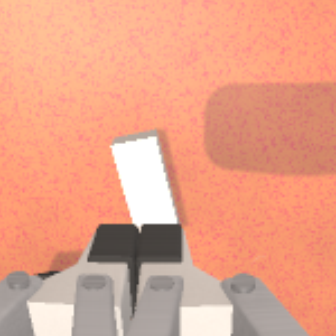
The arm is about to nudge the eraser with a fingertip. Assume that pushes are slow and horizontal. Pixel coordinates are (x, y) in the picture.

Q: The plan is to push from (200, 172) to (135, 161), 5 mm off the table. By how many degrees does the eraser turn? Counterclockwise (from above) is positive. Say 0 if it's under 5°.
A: 40
